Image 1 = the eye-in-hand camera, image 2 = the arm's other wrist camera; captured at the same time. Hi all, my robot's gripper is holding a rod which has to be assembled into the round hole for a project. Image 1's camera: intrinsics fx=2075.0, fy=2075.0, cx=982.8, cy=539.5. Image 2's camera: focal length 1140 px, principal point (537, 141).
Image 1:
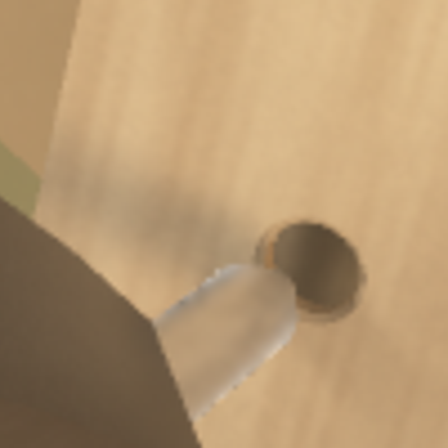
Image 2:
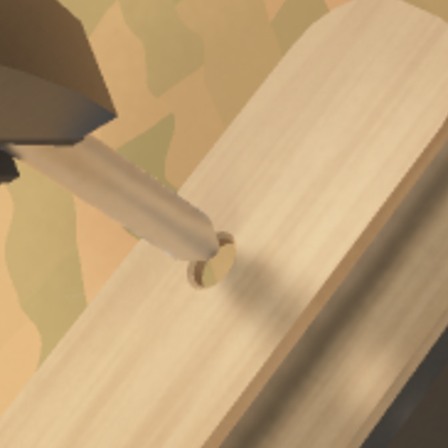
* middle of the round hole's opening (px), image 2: (211, 260)
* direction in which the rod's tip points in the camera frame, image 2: [0.41, 0.49, 0.77]
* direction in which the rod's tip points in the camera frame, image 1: [0.12, -0.45, 0.89]
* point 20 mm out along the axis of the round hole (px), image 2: (103, 193)
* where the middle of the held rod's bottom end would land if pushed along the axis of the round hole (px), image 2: (222, 257)
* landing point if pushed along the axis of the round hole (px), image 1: (287, 278)
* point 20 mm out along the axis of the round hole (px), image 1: (214, 368)
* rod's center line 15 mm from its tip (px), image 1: (184, 362)
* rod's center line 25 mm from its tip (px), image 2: (78, 161)
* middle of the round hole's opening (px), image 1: (310, 271)
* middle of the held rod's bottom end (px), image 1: (275, 289)
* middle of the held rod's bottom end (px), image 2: (209, 249)

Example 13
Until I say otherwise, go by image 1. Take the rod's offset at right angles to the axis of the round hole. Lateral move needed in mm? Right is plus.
1.9 mm
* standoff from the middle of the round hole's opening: 2.6 mm
